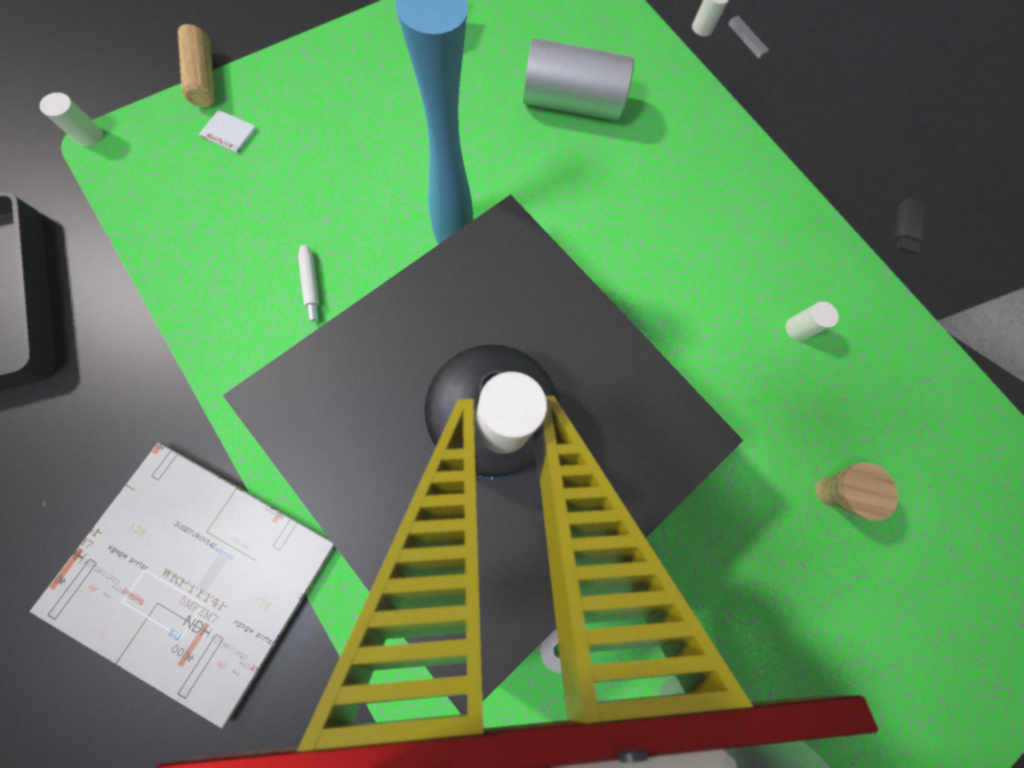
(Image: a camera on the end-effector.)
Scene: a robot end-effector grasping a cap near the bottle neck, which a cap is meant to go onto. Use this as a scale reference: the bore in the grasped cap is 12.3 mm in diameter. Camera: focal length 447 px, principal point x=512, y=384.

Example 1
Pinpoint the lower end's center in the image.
x=503, y=425

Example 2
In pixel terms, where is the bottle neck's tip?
x=496, y=386

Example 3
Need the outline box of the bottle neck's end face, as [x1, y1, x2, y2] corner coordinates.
[479, 369, 513, 403]

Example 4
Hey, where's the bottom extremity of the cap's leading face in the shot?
x=503, y=453

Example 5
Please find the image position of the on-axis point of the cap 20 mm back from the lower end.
x=510, y=408

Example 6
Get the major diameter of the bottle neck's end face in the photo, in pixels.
35 px

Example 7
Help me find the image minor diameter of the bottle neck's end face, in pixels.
33 px

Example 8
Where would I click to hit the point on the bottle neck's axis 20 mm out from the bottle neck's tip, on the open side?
x=499, y=370

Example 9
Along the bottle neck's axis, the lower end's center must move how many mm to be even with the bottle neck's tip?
Hard to tell from nearly end-on: probably 1 to 17 mm. A side view would help.

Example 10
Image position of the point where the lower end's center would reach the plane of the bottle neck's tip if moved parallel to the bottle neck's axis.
x=501, y=430

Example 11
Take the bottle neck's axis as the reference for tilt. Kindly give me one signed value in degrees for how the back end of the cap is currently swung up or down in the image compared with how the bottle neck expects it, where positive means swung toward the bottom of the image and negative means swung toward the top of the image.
-4.2°

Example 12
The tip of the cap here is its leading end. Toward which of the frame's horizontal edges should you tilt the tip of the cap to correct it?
Toward the top edge

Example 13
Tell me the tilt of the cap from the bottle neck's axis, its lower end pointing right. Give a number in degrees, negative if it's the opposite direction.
-2.8

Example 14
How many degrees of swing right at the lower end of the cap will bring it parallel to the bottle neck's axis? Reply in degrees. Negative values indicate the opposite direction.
2.8

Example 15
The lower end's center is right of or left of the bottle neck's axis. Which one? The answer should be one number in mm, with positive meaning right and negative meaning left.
1.7

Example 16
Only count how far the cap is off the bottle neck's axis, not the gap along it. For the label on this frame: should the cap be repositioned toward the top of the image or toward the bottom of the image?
Top

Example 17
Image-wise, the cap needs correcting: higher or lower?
Higher
